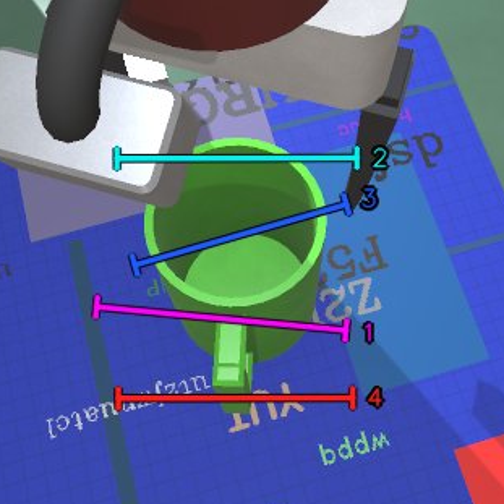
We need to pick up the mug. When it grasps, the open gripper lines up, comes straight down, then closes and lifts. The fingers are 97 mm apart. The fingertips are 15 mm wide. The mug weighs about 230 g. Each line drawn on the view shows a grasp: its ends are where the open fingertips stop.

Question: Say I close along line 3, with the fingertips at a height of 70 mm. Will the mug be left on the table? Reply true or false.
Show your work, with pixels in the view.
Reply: Open fingertips: (134, 265) and (346, 204)
Way in: clear.
The fingers overlap it by 34 mm from their tips.
Width at the pads: 70 mm
Once gripped, the pads press on it head-on.
Weight: about 230 g
Center of mass: (241, 279), 12 mm horizontally from the middle of where it's gripped
The pads can hold that.
Answer: false
